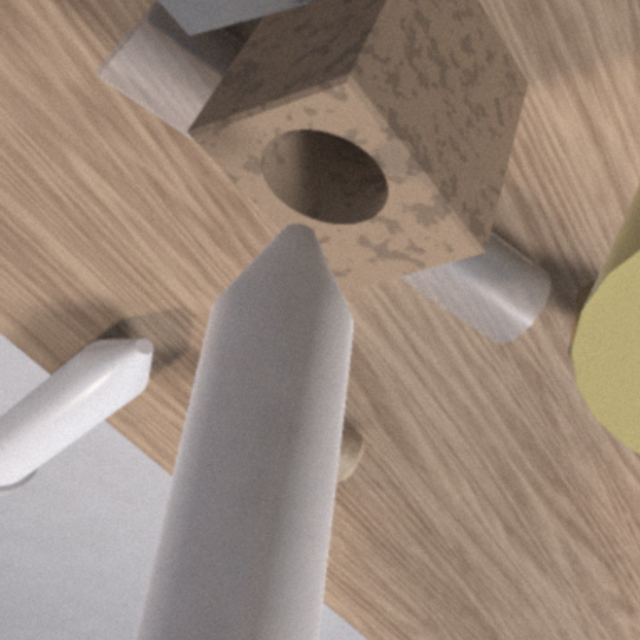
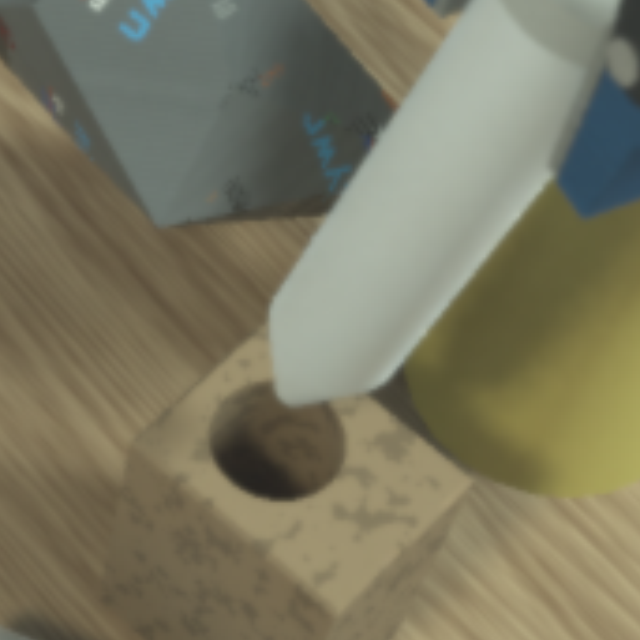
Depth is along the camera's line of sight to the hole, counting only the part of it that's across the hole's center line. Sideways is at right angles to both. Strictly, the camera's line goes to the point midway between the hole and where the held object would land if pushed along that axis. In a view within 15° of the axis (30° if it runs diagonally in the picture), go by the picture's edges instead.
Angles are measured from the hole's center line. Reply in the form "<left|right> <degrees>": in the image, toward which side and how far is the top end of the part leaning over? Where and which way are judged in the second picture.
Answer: right 10.5
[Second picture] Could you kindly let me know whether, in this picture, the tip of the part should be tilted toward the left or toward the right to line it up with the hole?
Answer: The tip should be tilted toward the right.
